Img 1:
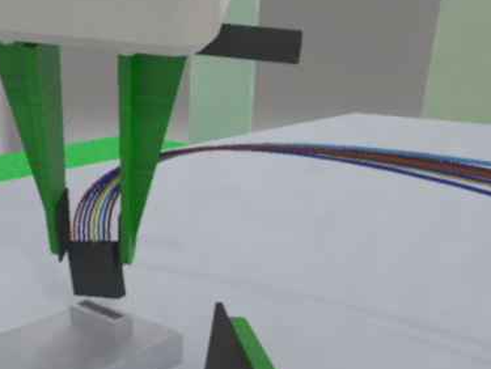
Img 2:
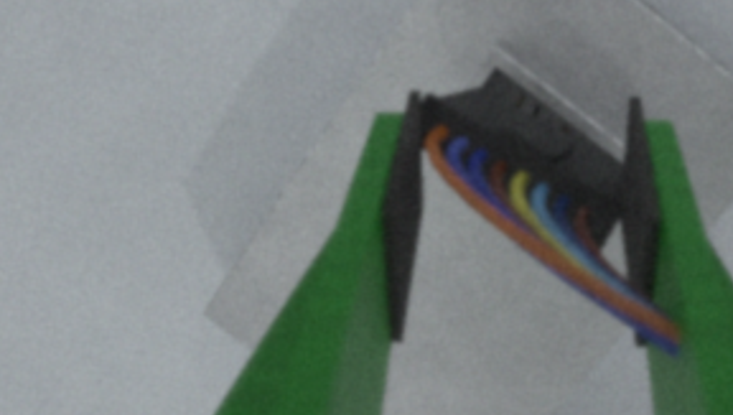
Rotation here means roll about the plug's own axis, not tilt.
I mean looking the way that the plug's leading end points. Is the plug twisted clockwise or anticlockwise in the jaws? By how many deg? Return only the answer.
clockwise, 26°
